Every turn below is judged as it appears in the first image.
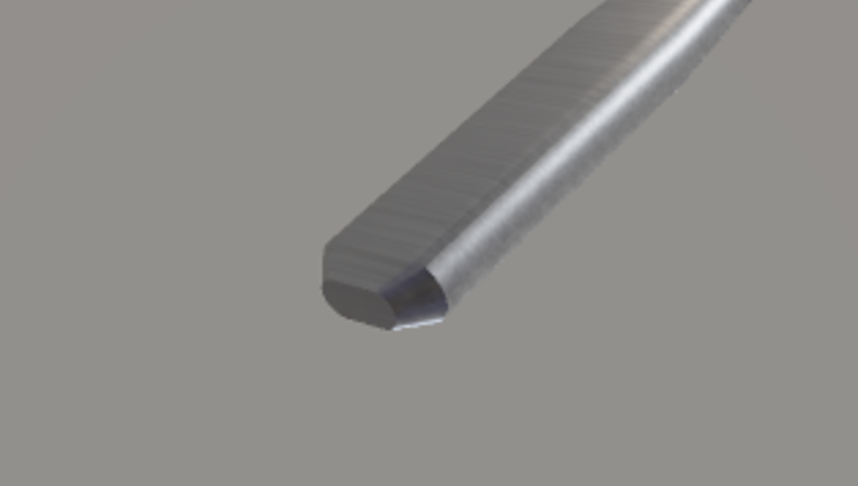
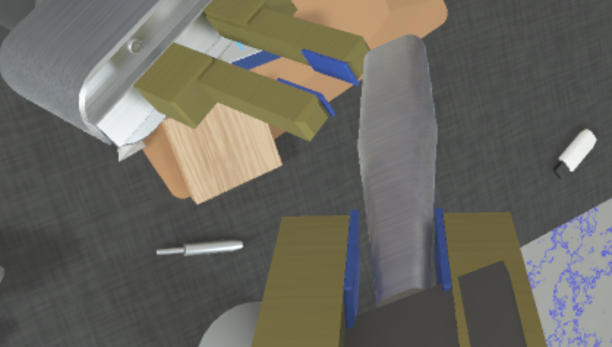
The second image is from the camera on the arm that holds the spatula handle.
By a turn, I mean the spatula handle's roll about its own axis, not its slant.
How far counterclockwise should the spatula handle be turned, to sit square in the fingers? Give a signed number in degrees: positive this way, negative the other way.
24
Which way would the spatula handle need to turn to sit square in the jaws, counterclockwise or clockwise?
Counterclockwise
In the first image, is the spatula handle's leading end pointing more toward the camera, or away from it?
Toward
